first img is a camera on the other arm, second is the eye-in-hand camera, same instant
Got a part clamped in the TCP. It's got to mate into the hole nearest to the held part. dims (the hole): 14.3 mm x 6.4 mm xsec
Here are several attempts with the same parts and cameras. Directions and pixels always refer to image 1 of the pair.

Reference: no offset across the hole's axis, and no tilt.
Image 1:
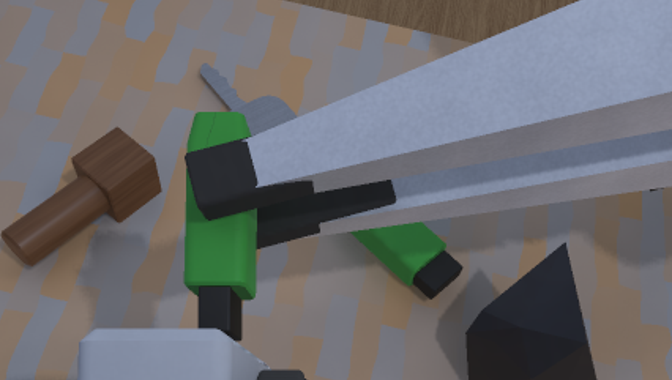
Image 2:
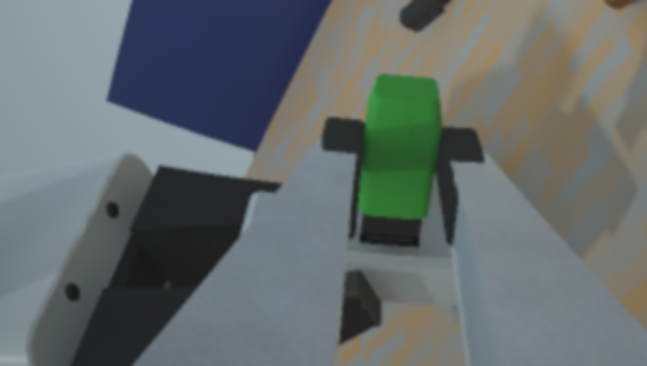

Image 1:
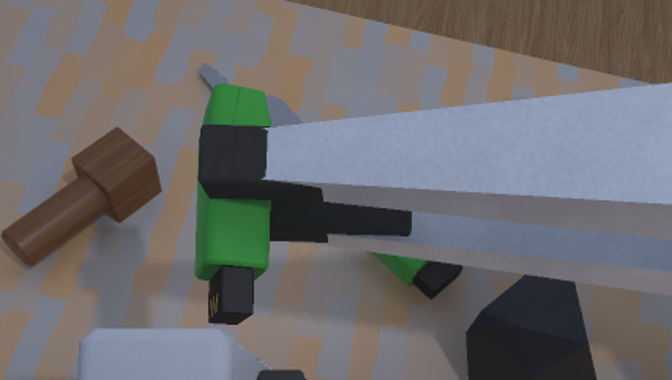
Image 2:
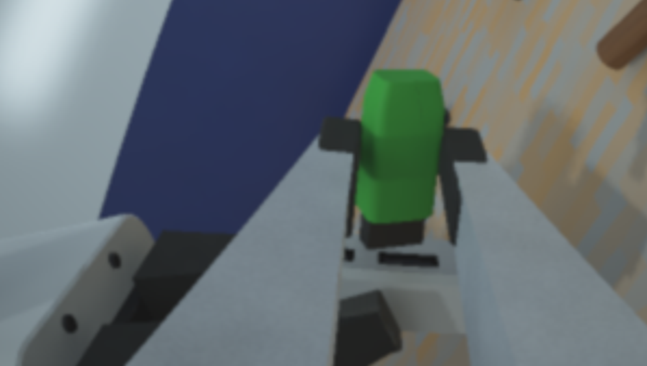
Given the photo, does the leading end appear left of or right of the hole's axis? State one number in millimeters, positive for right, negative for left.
1.6
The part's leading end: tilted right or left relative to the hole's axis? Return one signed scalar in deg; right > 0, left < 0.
0
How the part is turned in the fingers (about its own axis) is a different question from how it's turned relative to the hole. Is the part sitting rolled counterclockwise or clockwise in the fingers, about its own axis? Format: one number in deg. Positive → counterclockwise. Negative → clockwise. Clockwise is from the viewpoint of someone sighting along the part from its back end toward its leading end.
21

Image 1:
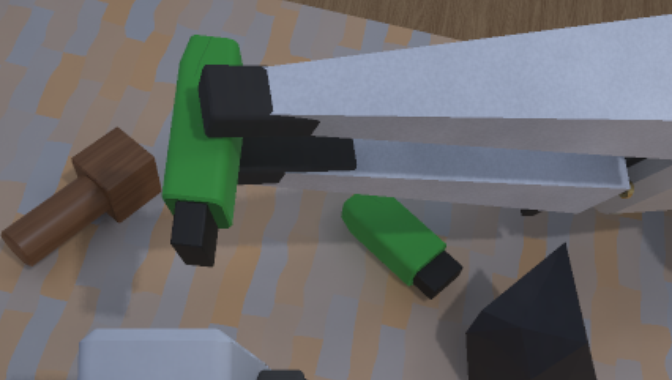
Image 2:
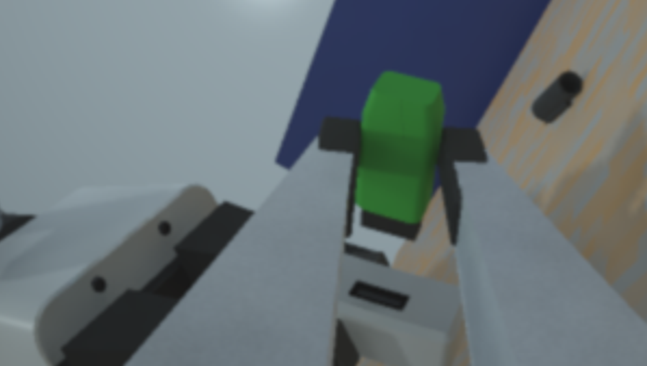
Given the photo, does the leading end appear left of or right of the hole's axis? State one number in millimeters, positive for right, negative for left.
-5.5
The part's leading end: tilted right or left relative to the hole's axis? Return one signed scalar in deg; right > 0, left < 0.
-6
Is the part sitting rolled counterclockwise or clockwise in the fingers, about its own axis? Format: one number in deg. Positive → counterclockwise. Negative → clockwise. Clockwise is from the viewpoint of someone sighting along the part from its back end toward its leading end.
-17

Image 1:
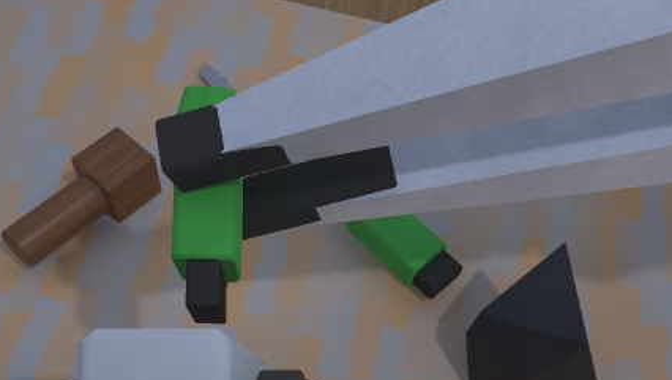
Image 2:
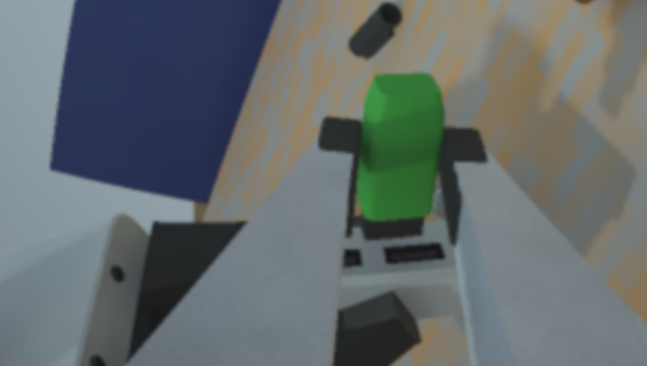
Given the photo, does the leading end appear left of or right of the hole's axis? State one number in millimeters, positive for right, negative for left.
-2.6
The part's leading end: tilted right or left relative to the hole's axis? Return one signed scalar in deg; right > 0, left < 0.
0
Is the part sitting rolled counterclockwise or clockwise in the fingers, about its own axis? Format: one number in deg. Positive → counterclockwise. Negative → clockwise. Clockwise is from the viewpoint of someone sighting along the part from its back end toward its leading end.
15

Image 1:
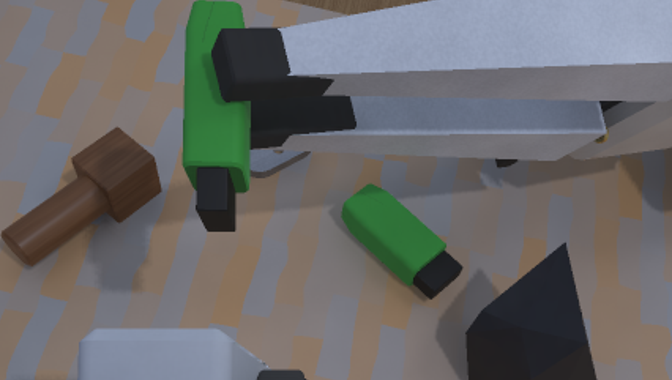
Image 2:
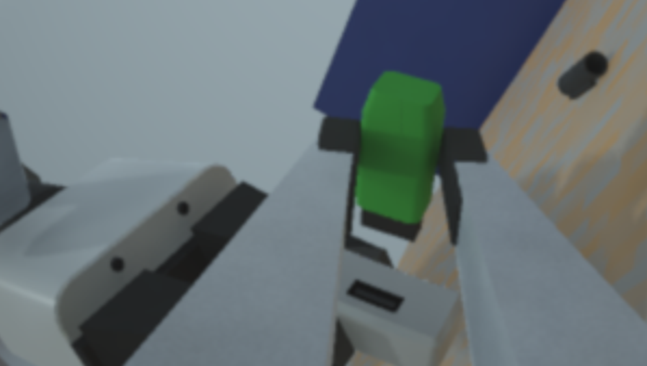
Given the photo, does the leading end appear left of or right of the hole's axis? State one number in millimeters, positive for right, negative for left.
-1.2
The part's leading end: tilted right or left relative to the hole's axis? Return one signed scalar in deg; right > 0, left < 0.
0
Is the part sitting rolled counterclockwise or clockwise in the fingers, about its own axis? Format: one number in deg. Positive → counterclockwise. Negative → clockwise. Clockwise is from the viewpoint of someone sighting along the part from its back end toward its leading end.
-20

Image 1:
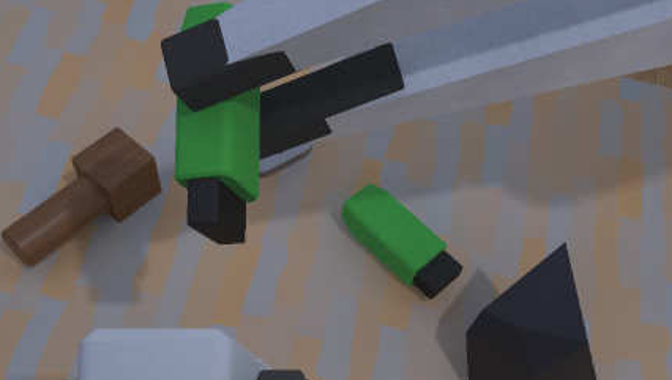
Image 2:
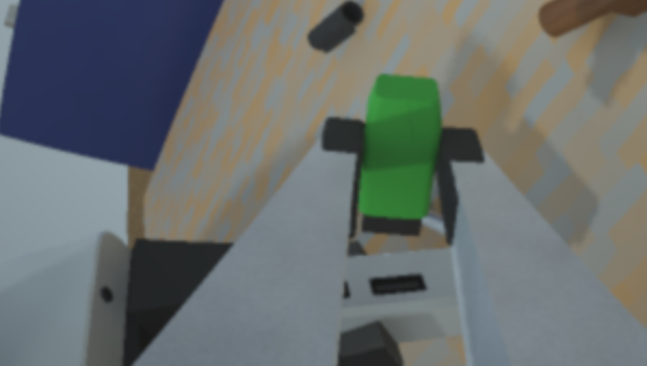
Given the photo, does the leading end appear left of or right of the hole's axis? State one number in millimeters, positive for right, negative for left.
-0.9
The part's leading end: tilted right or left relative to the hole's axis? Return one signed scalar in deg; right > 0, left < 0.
0
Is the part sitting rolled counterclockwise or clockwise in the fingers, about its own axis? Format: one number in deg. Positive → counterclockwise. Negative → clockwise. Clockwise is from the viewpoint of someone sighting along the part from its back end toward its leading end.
0
